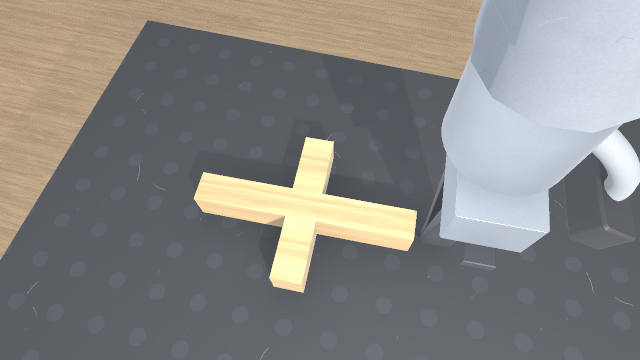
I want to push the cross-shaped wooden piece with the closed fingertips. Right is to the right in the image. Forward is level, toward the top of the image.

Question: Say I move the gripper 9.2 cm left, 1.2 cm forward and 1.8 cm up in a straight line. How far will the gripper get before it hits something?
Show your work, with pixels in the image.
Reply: Path of the gripper's tip: (434, 239) to (314, 217)
Height above the table: 0.6 cm to 2.3 cm
After 0.9 cm, a finger hits the cross-shaped wooden piece at (415, 216).
Answer: About 0.9 cm
